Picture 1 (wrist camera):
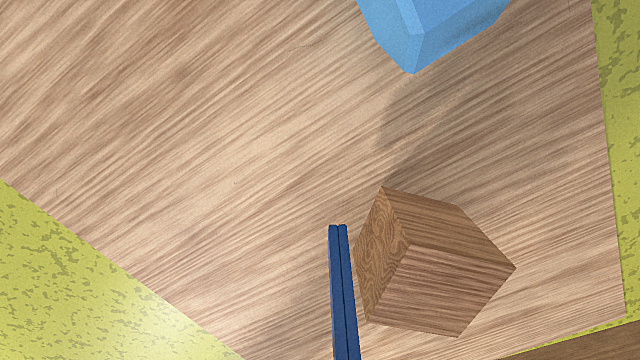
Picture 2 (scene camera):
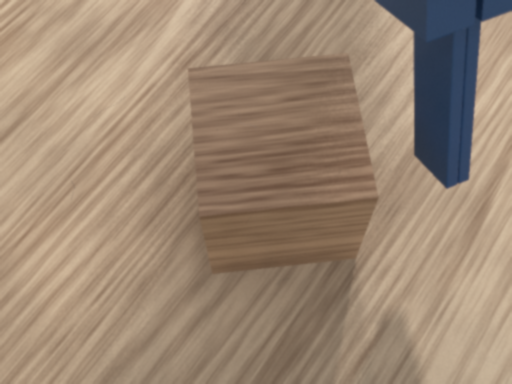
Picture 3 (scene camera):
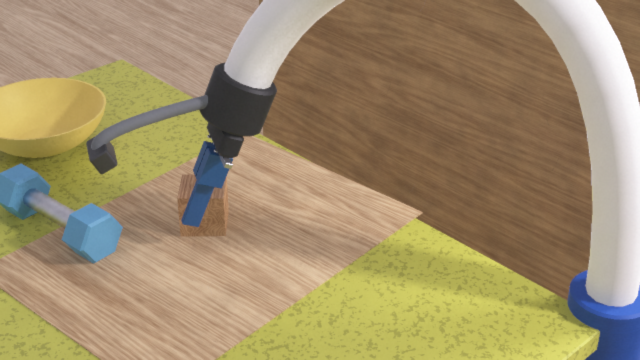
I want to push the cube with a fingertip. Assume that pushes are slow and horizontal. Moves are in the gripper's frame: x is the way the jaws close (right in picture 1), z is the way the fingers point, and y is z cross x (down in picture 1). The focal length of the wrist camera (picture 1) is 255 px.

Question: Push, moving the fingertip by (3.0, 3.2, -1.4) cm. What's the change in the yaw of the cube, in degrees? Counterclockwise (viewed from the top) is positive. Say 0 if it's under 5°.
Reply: 25

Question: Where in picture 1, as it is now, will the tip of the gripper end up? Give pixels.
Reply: (386, 280)

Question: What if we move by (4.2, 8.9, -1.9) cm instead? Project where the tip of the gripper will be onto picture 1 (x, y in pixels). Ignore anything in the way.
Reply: (389, 314)
